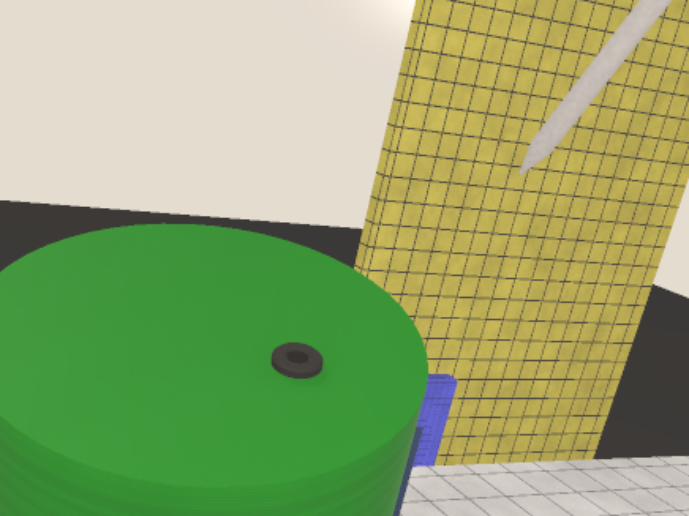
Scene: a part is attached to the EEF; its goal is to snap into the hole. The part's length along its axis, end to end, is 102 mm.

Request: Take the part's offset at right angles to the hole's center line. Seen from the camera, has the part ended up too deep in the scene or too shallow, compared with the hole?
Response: Too deep

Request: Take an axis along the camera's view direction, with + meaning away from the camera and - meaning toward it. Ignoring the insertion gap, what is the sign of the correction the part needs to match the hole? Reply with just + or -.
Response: -

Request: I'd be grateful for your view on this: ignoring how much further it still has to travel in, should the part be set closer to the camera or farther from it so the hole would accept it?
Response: closer

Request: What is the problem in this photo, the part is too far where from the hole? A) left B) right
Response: B

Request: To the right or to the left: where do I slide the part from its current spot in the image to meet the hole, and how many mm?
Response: To the left, 25.4 mm

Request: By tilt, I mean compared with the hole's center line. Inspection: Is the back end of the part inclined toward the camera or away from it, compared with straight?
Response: The back end is inclined 1.8° toward the camera.

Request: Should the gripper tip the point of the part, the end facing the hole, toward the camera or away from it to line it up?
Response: Toward the camera

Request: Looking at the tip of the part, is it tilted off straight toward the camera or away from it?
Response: Away

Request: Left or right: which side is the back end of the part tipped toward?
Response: Right

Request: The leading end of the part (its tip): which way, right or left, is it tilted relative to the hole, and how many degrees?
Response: Left, 21.0°
